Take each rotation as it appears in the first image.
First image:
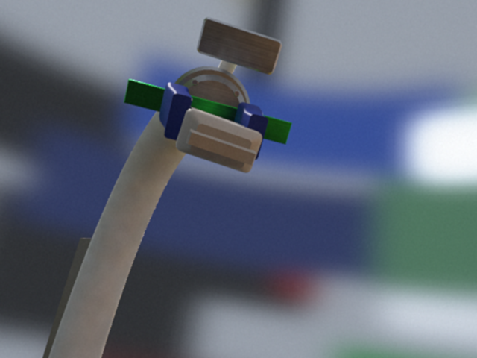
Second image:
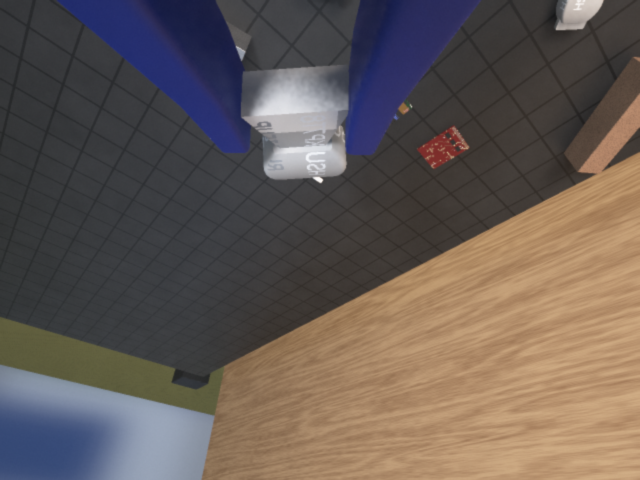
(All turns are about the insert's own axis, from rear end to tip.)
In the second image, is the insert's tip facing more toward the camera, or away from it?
away

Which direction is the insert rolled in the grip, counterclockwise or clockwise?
clockwise
